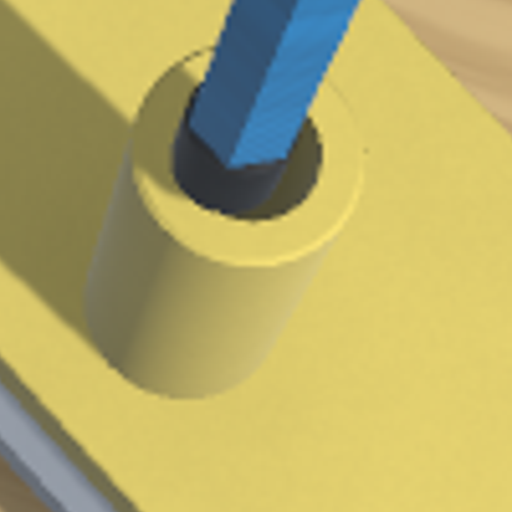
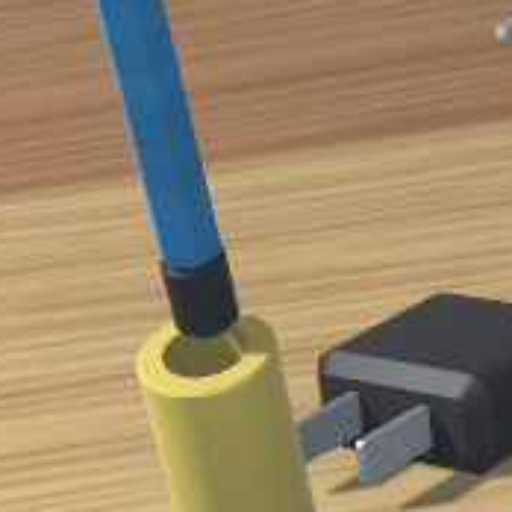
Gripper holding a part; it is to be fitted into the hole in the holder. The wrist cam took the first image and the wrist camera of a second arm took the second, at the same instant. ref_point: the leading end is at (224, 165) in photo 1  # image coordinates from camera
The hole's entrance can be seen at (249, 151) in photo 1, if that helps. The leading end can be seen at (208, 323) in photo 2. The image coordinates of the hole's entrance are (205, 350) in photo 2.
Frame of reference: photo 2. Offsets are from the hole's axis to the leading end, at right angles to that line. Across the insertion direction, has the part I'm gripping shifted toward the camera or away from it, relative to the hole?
It has shifted away from the camera.

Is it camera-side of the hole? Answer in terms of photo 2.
No.
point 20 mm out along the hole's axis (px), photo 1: (297, 42)
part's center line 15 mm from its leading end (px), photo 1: (257, 86)
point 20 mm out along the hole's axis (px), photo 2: (167, 200)
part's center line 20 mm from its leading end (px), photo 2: (171, 173)
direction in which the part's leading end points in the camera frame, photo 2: [0.21, 0.82, 0.54]
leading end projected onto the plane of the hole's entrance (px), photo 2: (211, 336)
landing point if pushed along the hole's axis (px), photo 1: (220, 174)
